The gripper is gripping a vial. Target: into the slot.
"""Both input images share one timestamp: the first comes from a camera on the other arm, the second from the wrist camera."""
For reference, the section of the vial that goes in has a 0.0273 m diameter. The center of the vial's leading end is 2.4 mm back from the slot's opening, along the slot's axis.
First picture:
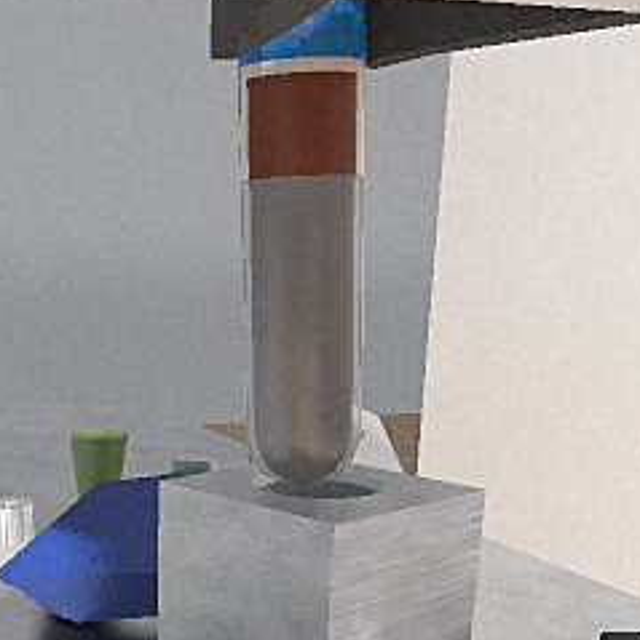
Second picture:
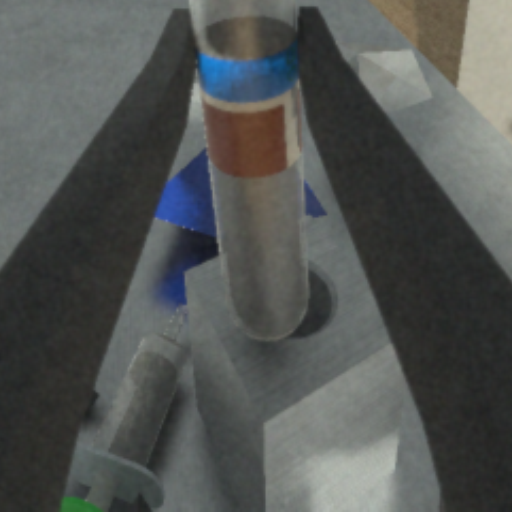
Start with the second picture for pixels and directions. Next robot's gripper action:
Tilt the vial's tail end 3° right, pivoting on its leading end. Move the vial 0.0073 m right and 0.0122 m farther from the camera. Then push it straight in.
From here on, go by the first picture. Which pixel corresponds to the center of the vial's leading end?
[303, 485]
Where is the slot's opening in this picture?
[317, 483]
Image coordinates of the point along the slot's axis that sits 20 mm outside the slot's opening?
[322, 404]
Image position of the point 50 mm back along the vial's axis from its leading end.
[302, 269]
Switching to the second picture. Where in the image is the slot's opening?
[290, 294]
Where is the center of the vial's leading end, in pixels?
[269, 320]
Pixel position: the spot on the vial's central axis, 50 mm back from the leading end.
[259, 200]
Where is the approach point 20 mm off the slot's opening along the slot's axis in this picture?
[290, 252]
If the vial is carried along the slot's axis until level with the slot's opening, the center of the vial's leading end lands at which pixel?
[269, 326]
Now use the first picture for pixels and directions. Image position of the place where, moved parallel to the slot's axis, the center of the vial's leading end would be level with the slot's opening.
[302, 495]
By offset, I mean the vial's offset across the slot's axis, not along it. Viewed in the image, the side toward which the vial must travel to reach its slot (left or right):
Right
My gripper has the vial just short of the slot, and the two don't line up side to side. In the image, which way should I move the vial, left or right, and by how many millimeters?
Right, 3.5 mm
